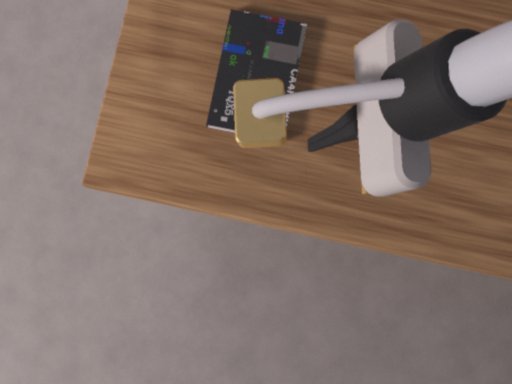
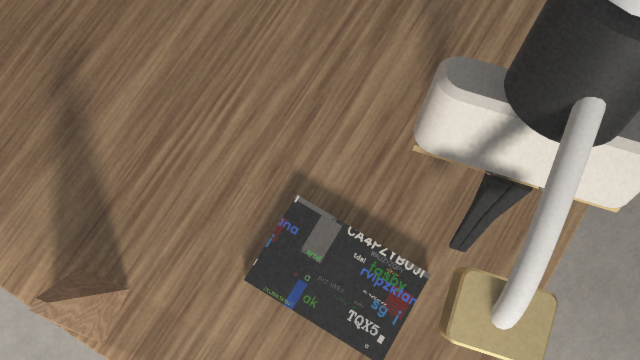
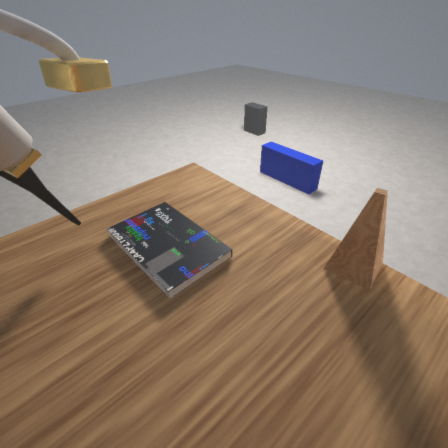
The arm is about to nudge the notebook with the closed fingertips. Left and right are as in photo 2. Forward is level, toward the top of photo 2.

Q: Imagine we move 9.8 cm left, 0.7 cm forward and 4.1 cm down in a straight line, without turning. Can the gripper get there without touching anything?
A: No.
